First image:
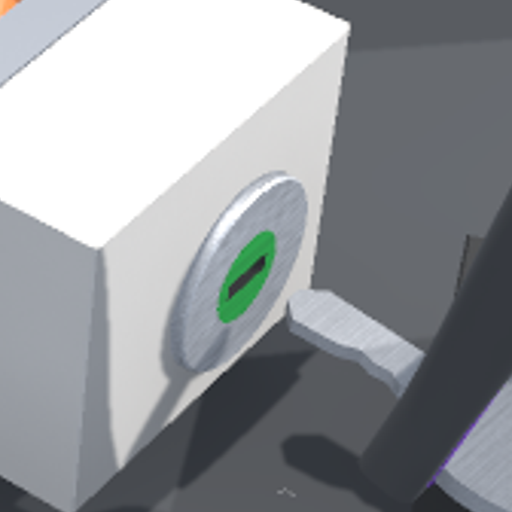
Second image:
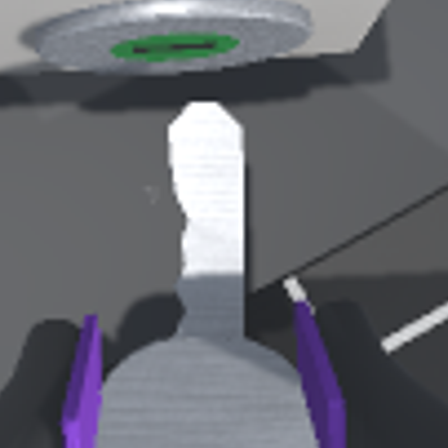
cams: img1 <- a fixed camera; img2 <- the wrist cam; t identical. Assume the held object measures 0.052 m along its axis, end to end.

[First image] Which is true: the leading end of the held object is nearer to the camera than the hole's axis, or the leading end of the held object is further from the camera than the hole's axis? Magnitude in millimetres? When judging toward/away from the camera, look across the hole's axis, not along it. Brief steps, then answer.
The first image: tip at (291, 300), hole at (246, 276)
The second image: tip at (203, 102), hole at (174, 47)
Let g be the gap along the axis, d the offset away from the first image's camera, and s the offset downward in the first image
s ≈ 0.0 mm
In the first image it looks 7.1 mm out along the axis: 0.93 g + 0.36 d = 7.1
In the second image it looks 2.9 mm across the axis (right is positive): 0.68 d - 0.73 s = 2.9
Solving: g = 6.0 mm, d = 4.3 mm
Answer: further, 4.3 mm

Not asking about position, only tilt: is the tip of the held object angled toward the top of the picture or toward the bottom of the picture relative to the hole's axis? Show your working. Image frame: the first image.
Tip at (291, 300)
30 mm back along its center line: (466, 414)
If it were straight, that would be at (476, 395)
The difference has a component of 22.1 px toward the bottom of the picture
At about 7.29 px/mm, that's 22.1 / 7.29 = 3.0 mm
Its back end leans asin(3.0 / 30) = 6° that way, so its tip points toward the top of the picture
Answer: up
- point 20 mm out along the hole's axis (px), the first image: (367, 338)
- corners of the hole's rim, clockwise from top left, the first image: (229, 285), (266, 251), (264, 267), (226, 302)
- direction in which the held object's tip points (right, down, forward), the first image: [-0.69, -0.53, 0.48]
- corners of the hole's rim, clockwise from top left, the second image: (132, 47), (216, 41), (215, 47), (133, 53)
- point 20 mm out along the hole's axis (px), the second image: (186, 224)
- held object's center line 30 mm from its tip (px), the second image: (203, 364)
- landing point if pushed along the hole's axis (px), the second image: (200, 51)
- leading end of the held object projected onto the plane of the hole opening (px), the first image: (256, 282)

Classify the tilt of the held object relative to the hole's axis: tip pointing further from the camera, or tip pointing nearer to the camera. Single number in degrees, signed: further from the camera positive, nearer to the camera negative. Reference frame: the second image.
-5

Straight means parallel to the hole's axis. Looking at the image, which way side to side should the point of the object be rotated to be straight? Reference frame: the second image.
Left
